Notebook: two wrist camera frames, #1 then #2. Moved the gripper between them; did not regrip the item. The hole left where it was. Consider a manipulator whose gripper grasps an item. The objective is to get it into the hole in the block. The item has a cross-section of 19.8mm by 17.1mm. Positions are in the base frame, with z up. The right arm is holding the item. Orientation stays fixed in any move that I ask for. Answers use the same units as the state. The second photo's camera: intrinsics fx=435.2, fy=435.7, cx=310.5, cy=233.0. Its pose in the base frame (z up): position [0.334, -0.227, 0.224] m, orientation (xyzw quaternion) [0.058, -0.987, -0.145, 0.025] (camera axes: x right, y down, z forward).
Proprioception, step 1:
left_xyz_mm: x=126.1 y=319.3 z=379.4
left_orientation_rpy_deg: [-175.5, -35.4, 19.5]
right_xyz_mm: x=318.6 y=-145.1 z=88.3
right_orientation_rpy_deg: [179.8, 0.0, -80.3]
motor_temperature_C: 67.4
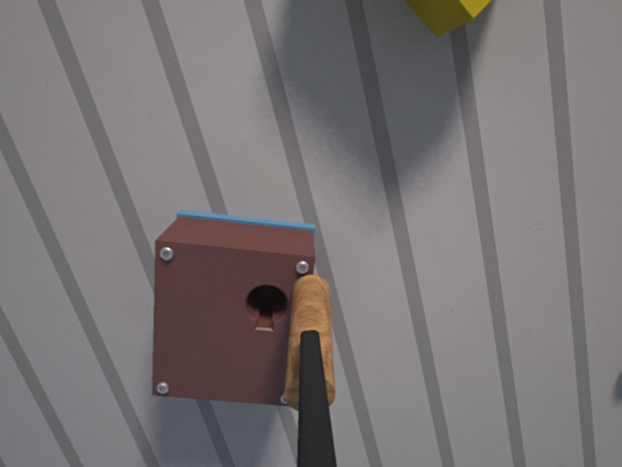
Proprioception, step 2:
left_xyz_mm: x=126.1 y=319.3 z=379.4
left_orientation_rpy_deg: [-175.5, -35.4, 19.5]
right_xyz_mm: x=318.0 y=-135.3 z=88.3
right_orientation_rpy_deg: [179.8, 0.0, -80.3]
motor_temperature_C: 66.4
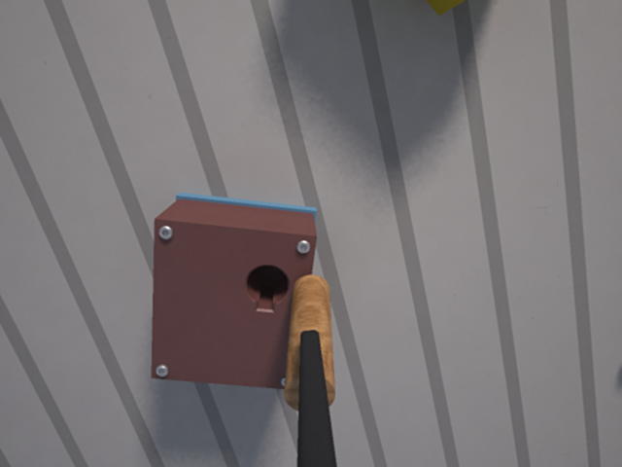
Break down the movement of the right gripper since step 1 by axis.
x=-0.6 y=9.8 z=0.0
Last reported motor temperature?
66.4 C
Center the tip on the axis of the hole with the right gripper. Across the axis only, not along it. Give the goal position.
x=338.5 y=-134.8 z=88.3
